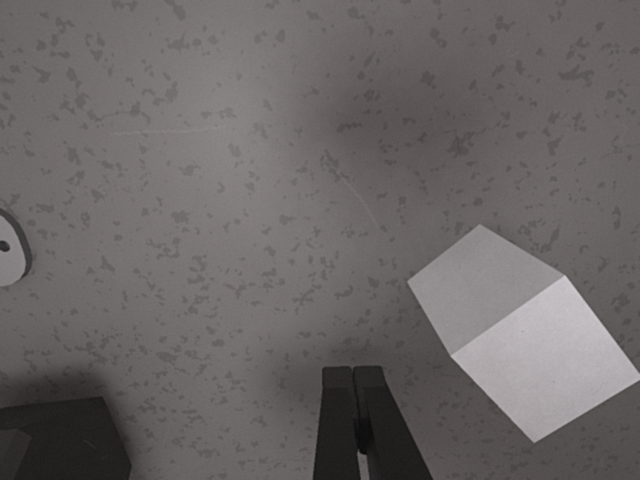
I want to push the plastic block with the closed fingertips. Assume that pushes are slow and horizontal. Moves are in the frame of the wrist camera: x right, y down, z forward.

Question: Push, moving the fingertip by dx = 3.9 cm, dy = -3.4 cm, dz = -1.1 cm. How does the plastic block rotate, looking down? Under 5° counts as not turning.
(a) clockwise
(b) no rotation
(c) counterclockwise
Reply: a
